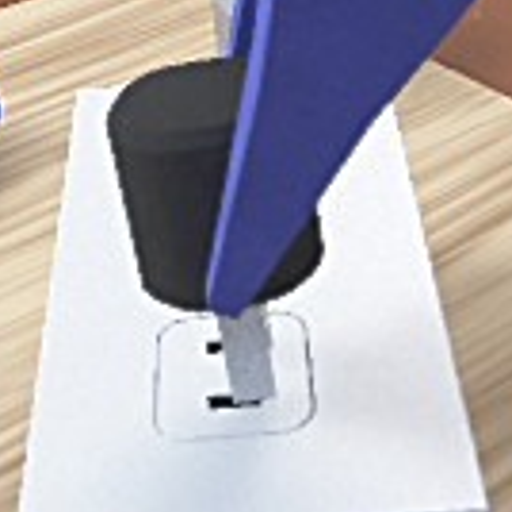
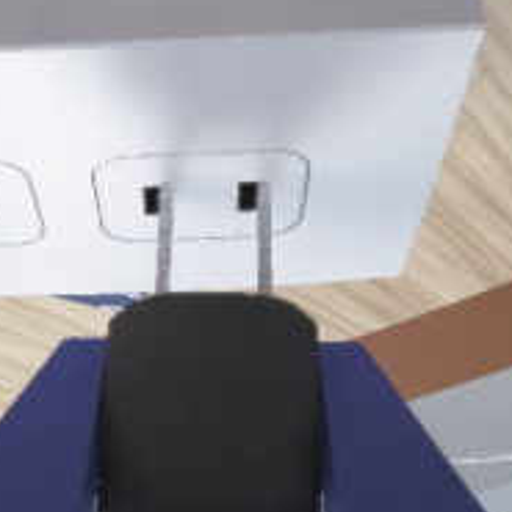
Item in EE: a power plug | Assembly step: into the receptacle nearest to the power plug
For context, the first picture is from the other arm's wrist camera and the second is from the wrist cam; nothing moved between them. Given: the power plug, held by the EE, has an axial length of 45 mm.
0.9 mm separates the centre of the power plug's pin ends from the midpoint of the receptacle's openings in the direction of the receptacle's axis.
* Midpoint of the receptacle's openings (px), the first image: (233, 372)
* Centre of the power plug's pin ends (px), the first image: (254, 373)
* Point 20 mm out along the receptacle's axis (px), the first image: (223, 260)
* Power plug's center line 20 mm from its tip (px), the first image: (232, 256)
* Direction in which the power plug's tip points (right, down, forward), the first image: [0.10, 0.87, 0.49]
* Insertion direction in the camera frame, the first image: [0.01, 0.84, 0.54]
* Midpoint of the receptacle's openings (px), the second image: (201, 199)
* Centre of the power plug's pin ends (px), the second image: (215, 192)
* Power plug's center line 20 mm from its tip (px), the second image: (212, 335)
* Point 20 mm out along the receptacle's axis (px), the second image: (210, 334)
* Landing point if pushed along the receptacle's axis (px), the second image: (214, 186)
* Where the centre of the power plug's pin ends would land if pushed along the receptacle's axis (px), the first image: (254, 378)

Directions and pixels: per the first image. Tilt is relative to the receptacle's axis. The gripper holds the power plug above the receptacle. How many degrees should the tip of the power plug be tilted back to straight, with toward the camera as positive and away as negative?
-4°

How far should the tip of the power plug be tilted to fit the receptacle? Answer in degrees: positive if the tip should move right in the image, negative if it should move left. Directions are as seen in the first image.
-5°

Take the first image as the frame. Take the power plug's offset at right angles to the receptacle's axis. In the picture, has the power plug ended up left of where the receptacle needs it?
No

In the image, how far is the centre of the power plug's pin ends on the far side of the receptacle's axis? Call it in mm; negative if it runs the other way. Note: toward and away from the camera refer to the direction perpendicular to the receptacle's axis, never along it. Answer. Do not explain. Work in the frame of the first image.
-1.9
